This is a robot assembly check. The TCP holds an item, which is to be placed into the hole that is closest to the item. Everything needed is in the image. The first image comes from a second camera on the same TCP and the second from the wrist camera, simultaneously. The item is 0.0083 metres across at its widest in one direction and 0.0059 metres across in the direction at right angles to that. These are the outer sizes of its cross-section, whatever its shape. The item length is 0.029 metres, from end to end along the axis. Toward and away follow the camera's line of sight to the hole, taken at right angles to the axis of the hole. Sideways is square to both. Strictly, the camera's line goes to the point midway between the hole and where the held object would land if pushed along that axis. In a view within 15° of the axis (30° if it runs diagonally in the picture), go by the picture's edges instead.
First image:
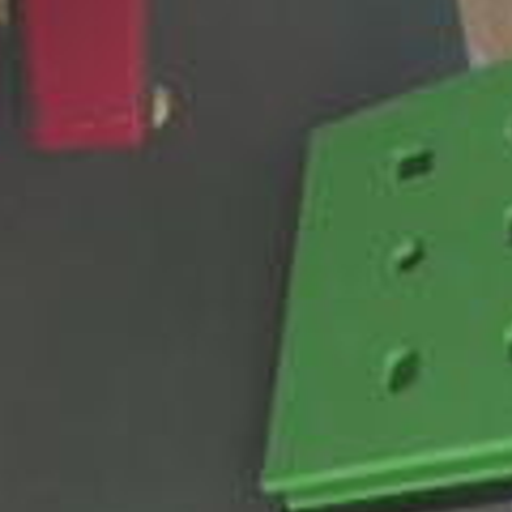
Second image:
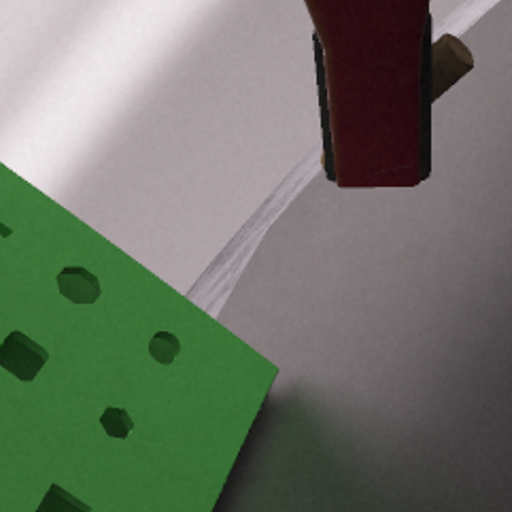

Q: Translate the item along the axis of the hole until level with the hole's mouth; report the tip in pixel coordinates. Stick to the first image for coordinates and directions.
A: (400, 355)
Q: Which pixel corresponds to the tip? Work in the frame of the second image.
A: (334, 165)
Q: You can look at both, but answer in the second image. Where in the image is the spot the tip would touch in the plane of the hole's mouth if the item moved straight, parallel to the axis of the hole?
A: (160, 355)
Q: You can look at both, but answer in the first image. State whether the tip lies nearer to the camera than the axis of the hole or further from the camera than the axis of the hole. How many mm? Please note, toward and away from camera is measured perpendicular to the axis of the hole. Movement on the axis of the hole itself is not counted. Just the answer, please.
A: Further, 2.1 mm
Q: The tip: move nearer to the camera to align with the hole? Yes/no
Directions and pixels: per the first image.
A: Yes
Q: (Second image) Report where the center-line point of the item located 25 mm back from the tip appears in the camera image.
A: (440, 66)
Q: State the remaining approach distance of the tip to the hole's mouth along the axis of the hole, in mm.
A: 61.0 mm
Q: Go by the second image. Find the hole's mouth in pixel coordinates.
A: (164, 347)
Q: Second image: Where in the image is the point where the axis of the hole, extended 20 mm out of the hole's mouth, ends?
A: (210, 294)
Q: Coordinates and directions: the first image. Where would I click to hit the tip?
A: (151, 114)
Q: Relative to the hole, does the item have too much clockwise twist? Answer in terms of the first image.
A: No.
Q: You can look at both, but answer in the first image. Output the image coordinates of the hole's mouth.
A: (400, 368)
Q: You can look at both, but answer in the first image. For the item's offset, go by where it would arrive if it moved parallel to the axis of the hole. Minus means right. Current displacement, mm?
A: -1.5 mm
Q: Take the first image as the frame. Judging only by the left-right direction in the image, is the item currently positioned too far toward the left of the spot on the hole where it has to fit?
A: No
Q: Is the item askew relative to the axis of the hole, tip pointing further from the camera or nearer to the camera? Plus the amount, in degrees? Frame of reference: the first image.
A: 0 degrees
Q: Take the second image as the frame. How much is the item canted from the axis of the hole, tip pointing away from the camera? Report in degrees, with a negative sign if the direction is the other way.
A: 0
